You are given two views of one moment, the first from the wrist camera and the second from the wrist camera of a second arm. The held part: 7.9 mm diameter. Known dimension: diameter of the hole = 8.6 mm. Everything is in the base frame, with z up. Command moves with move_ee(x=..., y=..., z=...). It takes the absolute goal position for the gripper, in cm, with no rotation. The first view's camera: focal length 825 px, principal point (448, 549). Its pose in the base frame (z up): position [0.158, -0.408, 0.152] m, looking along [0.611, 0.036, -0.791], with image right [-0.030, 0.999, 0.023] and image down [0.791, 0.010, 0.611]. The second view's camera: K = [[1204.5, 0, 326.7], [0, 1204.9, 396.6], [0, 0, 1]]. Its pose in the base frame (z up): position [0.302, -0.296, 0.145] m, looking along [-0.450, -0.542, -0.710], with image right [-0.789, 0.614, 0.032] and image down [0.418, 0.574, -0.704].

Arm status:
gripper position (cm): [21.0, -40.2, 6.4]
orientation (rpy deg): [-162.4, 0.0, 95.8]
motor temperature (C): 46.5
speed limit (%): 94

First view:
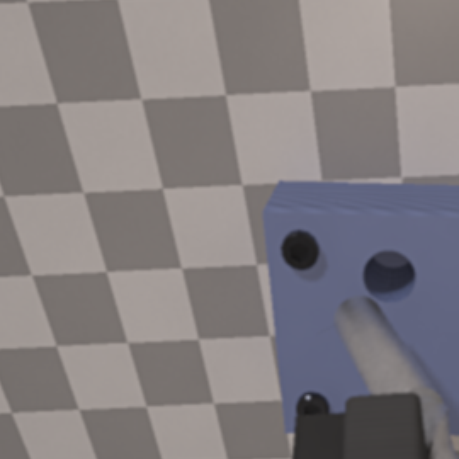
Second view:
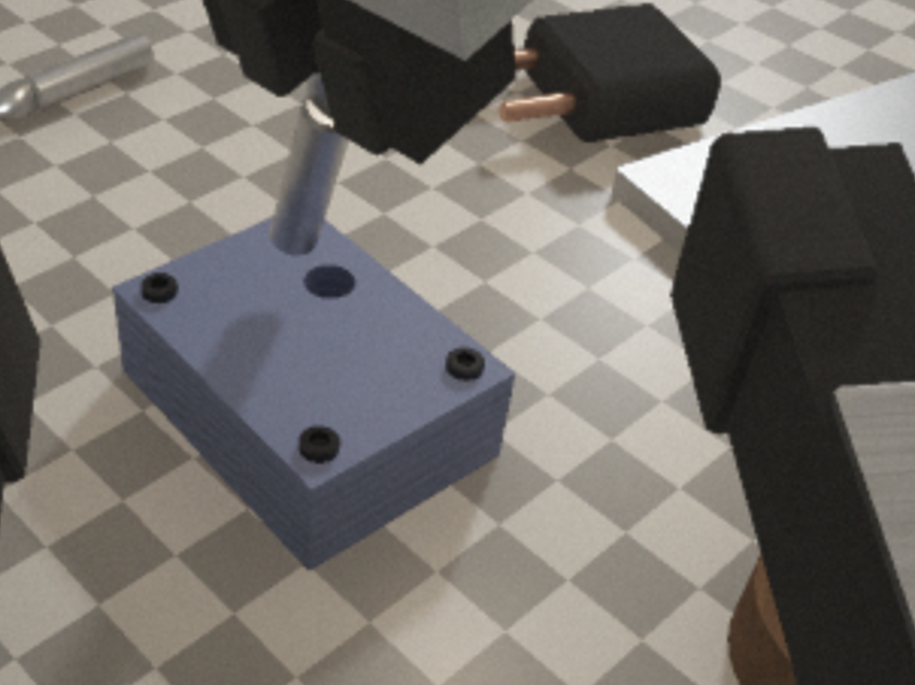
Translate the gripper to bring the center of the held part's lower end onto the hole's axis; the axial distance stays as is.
move_ee(x=20.6, y=-39.7, z=6.4)
